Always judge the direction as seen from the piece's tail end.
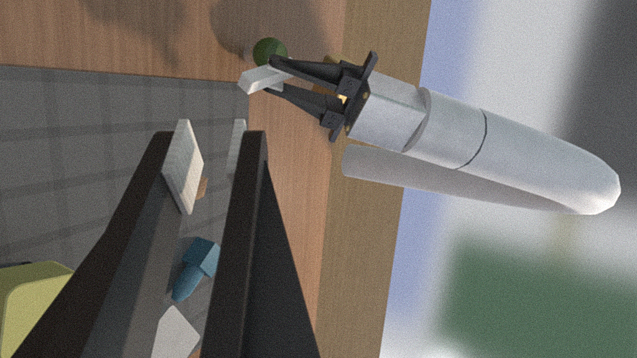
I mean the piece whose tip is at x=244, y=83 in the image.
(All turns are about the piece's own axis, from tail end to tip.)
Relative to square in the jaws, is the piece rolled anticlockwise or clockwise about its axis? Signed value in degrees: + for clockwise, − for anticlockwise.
-9.0
